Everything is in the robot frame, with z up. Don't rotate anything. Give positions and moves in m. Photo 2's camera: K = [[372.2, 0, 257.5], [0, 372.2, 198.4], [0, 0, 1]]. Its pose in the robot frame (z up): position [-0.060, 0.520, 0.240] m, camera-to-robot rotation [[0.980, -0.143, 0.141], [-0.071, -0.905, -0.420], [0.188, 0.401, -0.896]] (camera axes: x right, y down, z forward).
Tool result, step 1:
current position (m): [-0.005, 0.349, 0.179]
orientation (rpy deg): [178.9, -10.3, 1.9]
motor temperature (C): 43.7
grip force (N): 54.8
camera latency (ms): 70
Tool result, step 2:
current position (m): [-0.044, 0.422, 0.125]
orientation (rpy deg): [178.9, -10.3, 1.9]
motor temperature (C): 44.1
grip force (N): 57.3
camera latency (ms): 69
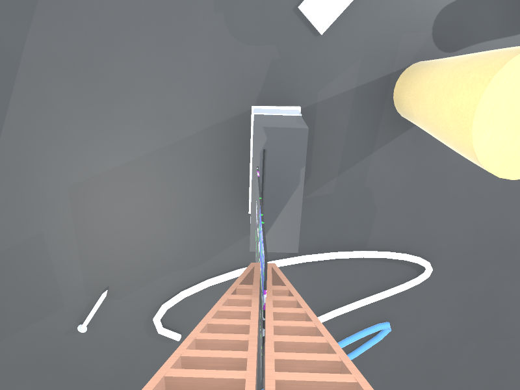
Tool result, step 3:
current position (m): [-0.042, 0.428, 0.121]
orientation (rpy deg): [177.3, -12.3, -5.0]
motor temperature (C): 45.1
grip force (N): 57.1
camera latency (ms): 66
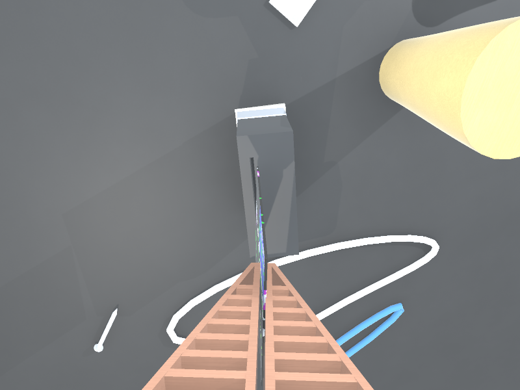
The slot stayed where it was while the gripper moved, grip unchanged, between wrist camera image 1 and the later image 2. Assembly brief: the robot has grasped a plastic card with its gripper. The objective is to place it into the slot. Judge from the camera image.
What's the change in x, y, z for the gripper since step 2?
[0.002, 0.006, -0.004]

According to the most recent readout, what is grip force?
57.1 N
